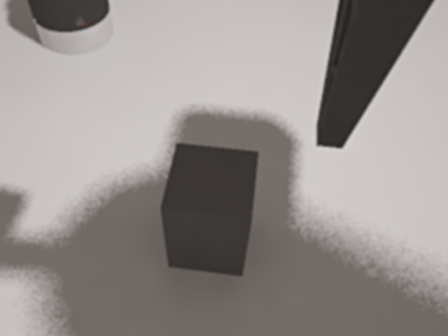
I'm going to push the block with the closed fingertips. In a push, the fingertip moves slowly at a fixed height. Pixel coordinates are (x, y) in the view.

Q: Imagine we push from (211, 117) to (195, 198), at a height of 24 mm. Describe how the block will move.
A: It slides, and turns counterclockwise by about 15° (seen from above).
